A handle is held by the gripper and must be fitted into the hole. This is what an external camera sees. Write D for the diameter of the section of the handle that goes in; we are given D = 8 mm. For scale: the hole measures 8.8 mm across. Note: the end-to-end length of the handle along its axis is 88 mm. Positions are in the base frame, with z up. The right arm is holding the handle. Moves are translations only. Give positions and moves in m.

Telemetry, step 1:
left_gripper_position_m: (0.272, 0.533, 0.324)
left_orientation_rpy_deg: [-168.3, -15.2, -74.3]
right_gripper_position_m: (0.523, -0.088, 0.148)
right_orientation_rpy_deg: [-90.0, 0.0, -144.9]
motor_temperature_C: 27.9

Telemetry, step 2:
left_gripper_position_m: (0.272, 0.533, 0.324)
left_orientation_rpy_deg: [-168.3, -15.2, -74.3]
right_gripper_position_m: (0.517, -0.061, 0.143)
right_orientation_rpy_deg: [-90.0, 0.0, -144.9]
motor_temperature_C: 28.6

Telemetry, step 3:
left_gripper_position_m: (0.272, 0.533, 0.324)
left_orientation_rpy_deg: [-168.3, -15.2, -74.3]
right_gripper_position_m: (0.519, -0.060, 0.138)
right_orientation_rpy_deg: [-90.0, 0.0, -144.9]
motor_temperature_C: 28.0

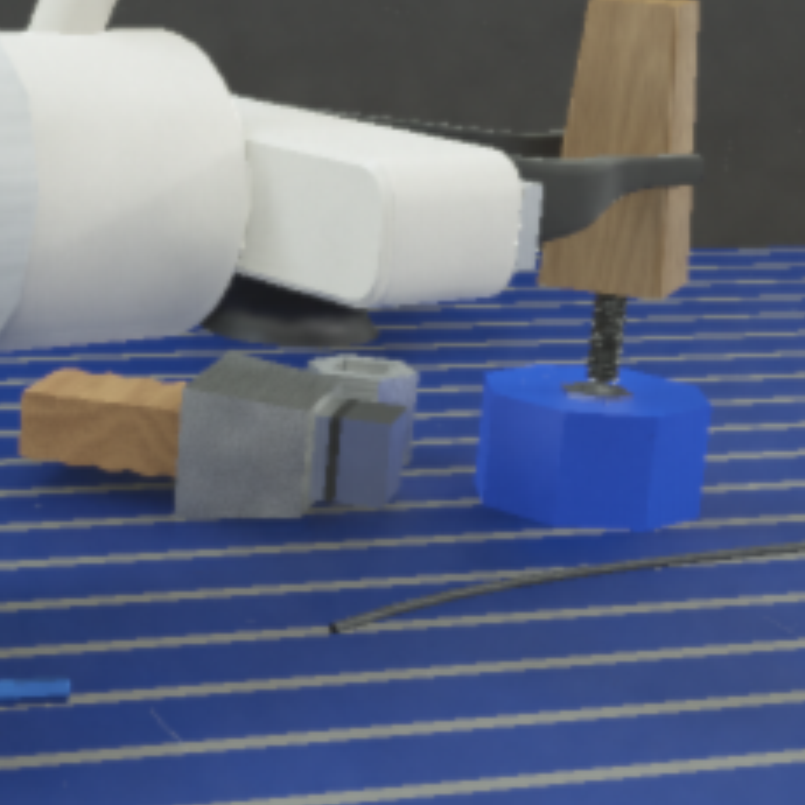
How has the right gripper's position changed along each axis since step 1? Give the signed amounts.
(-0.004, 0.028, -0.010)
